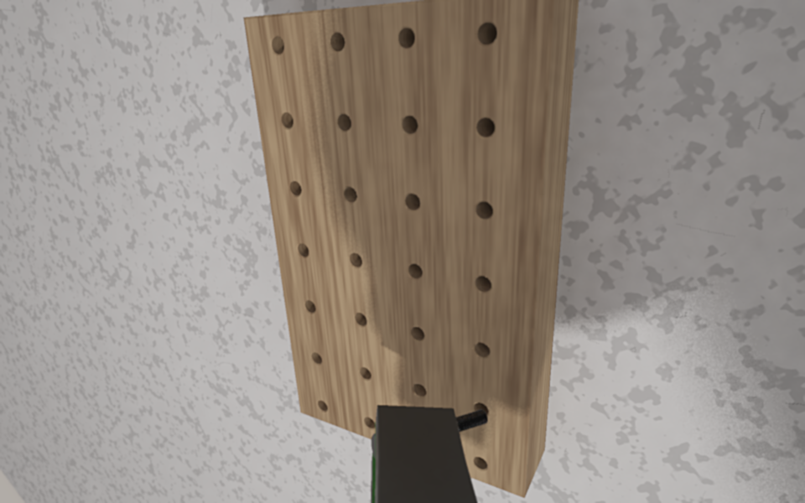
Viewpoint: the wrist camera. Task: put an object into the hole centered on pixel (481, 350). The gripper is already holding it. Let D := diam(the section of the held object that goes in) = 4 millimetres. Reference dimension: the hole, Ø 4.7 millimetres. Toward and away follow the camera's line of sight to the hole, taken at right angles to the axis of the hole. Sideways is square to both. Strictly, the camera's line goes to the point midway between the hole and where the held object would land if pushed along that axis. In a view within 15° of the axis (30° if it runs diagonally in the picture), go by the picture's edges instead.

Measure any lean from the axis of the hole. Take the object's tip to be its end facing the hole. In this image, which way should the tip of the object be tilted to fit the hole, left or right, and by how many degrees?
Left, 32.1 degrees
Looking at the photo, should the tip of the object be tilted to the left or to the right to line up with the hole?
To the left.
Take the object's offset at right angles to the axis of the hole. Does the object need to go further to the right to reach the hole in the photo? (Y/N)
N
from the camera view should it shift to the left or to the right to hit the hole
to the left
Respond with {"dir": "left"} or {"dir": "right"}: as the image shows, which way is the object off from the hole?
{"dir": "right"}
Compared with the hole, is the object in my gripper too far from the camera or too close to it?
It's too far from the camera.
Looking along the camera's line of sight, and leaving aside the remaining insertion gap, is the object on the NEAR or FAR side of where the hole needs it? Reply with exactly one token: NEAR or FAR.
FAR
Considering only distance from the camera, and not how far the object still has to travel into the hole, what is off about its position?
It is too far from the camera
